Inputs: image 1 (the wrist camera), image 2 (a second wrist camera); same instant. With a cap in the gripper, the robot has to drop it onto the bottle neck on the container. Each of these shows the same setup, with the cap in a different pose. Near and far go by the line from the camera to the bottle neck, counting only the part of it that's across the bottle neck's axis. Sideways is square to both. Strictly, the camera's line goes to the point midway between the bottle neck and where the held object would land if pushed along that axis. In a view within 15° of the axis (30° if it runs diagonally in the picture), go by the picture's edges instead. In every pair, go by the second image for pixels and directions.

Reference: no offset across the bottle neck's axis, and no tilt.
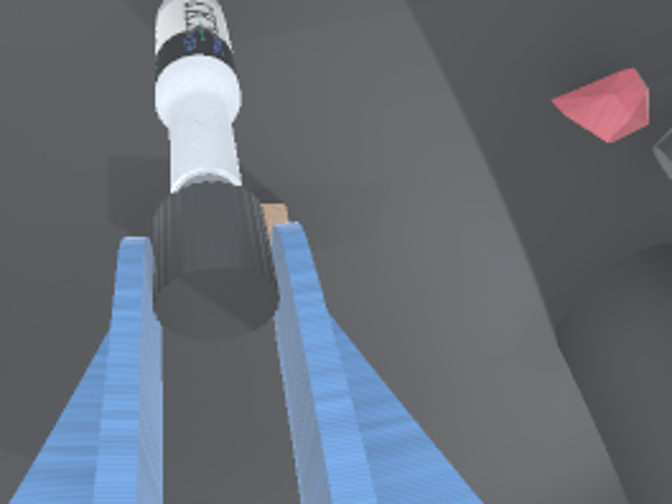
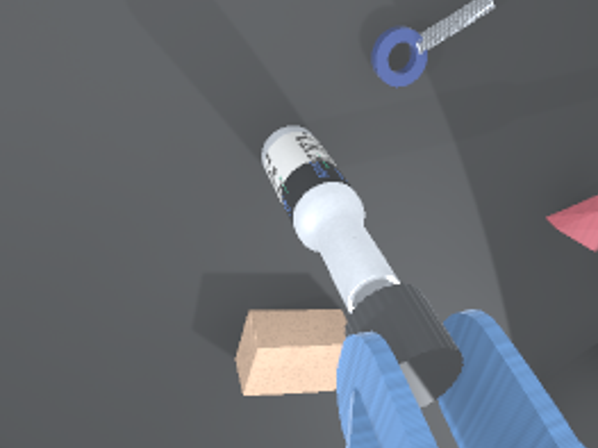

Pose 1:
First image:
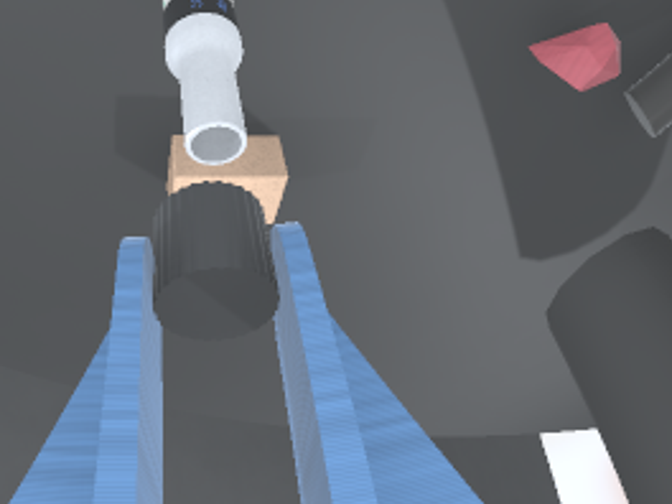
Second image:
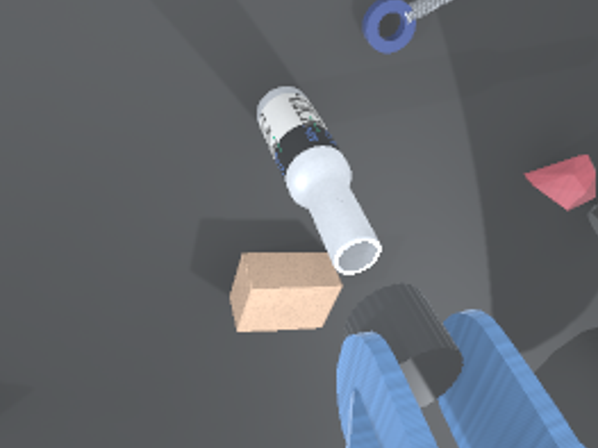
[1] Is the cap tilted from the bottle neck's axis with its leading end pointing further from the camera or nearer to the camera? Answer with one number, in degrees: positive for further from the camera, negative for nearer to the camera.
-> 8

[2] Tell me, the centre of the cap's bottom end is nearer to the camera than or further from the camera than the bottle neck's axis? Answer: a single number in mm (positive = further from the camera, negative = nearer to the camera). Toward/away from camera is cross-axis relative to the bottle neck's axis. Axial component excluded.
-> -5.4

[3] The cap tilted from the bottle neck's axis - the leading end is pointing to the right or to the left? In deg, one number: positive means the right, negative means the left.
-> -3

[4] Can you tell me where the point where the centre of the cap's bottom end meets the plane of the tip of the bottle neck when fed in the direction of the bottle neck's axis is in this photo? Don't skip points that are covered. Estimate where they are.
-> (350, 241)
